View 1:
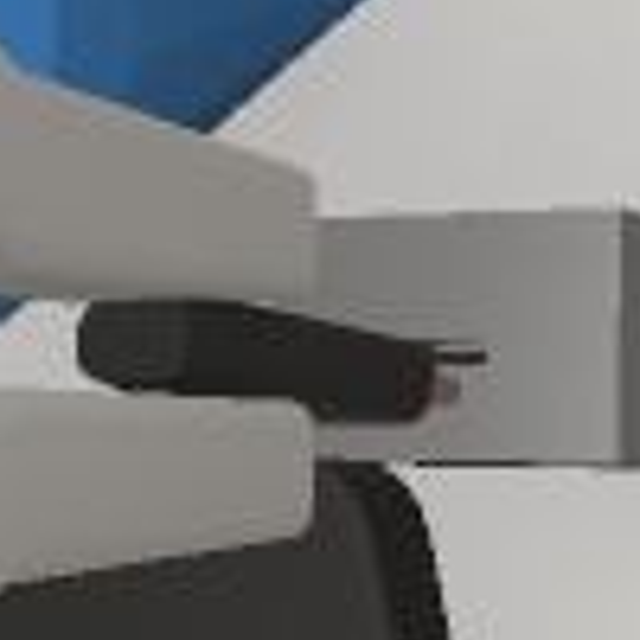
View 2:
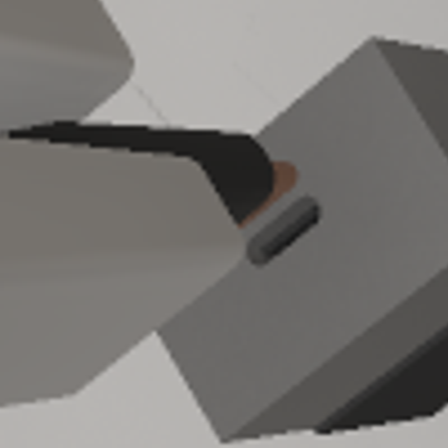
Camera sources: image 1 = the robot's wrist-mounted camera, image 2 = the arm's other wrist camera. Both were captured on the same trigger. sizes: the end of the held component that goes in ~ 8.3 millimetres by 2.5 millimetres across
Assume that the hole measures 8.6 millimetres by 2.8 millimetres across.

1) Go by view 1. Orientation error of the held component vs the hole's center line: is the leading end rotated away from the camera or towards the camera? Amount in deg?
towards, 3°

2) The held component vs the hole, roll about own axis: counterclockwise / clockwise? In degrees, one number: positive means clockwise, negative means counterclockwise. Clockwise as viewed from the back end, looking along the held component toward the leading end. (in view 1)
0

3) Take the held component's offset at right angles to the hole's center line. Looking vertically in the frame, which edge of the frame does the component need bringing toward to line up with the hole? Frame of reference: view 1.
The top edge

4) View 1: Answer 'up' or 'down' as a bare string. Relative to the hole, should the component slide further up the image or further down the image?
up

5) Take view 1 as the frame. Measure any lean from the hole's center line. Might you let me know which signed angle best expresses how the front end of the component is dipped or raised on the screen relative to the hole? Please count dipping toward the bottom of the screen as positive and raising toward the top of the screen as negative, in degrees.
+3°

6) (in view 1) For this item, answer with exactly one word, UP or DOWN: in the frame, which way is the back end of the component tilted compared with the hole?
UP
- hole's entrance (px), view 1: (438, 355)
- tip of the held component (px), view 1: (418, 392)
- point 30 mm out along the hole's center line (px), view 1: (231, 333)
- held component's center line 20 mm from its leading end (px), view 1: (274, 366)
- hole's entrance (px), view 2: (283, 231)
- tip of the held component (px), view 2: (261, 196)
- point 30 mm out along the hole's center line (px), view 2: (37, 228)
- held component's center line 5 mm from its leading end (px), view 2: (229, 196)
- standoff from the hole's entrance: 1.7 mm
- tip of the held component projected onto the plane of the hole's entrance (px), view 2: (273, 196)
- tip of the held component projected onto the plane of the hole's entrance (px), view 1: (428, 393)
